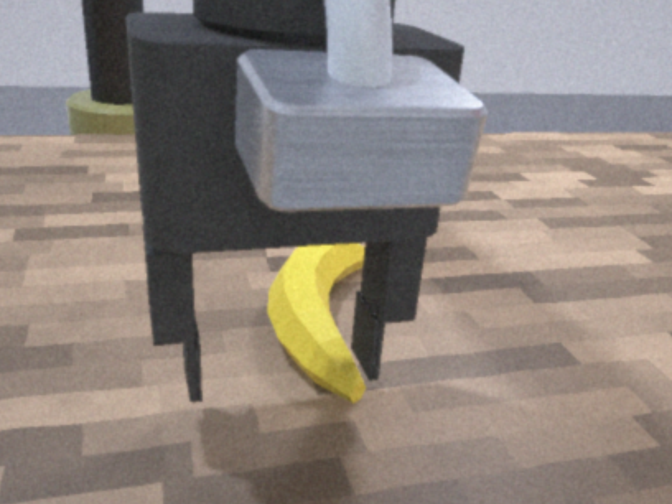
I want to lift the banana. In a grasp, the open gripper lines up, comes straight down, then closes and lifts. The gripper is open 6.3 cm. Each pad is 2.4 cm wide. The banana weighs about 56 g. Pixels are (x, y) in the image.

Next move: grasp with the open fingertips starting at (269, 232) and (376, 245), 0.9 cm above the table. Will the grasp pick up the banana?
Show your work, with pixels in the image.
Way in: clear.
The fingers overlap it by 0.6 cm from their tips.
They meet a corner or a slope.
That's too steep for friction to hold.
Answer: No
